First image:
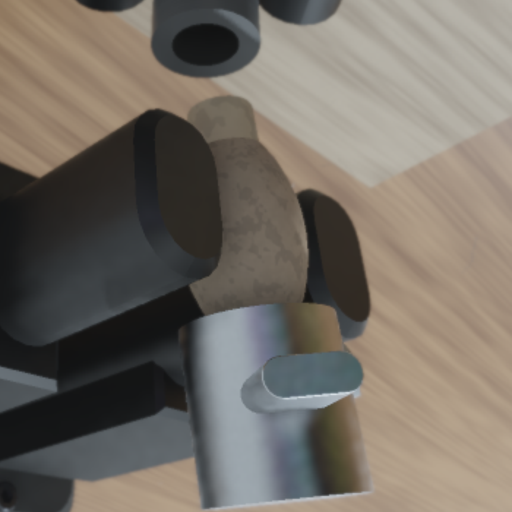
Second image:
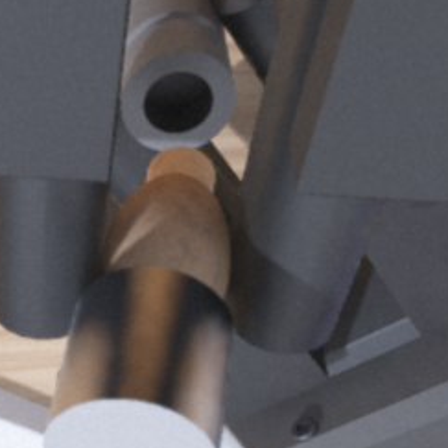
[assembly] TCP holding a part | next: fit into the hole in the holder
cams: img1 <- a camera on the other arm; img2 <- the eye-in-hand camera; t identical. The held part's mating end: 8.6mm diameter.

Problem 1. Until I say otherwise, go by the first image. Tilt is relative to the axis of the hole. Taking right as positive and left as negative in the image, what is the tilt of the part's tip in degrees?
-8°
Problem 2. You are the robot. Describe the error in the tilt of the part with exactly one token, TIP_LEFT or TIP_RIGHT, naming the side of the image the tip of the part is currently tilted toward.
TIP_LEFT
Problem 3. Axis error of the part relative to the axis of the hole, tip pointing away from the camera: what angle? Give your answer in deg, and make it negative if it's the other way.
-8
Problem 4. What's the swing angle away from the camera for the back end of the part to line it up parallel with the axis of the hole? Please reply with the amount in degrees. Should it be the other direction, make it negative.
-8
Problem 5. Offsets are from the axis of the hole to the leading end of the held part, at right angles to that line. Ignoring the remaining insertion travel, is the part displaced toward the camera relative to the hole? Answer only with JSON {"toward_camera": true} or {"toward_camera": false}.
{"toward_camera": true}
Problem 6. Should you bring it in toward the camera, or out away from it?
Out away from it
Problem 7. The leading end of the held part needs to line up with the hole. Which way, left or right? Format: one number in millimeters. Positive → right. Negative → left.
-2
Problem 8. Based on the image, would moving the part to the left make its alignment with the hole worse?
No
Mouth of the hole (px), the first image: [205, 45]
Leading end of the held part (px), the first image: [219, 110]
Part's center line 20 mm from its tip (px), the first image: [244, 257]
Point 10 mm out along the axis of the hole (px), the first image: [206, 104]
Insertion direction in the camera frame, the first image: [0.06, -0.84, 0.53]
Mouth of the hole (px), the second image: [178, 103]
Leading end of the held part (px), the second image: [181, 173]
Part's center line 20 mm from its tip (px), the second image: [162, 279]
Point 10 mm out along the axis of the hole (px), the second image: [184, 150]
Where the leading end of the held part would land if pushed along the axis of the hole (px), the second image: [174, 117]
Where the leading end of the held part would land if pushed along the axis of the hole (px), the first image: [217, 39]
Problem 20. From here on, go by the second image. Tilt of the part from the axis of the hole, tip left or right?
Right
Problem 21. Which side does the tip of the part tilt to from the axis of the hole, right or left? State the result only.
Right
